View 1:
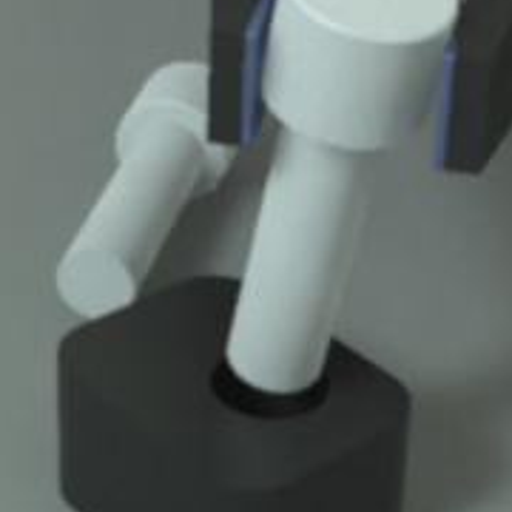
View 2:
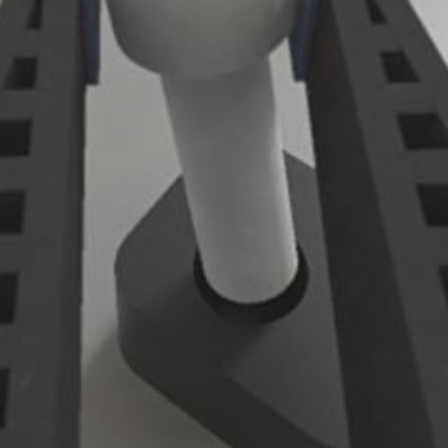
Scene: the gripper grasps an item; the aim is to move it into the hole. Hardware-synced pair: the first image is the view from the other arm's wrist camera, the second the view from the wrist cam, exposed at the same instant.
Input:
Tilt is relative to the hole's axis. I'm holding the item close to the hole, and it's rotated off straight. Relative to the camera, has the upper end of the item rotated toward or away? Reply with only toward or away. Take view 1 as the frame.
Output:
toward
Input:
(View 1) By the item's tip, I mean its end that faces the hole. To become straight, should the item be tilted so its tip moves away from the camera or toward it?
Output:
It should be tilted so its tip moves toward the camera.
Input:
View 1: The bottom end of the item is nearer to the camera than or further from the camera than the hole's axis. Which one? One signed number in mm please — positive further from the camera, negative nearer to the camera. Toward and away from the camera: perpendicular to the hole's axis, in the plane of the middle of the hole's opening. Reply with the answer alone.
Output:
0.8
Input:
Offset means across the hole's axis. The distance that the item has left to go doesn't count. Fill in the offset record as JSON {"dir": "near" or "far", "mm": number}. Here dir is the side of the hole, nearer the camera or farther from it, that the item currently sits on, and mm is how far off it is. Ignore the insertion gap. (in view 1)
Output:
{"dir": "far", "mm": 0.8}
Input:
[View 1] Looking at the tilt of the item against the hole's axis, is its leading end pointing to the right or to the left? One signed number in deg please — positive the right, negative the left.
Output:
-8
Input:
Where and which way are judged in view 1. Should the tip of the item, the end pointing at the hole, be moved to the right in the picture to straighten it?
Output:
Yes
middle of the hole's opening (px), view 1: [269, 382]
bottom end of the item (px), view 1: [274, 356]
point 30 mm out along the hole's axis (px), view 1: [279, 196]
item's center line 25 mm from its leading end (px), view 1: [309, 223]
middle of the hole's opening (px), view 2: [250, 269]
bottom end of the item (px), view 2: [250, 262]
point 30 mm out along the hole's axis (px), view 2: [267, 153]
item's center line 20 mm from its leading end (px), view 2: [233, 169]
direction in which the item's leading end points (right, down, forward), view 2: [0.17, 0.77, 0.62]
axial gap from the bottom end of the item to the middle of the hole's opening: 3.9 mm
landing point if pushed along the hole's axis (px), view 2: [248, 275]
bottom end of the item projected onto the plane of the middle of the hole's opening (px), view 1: [273, 379]
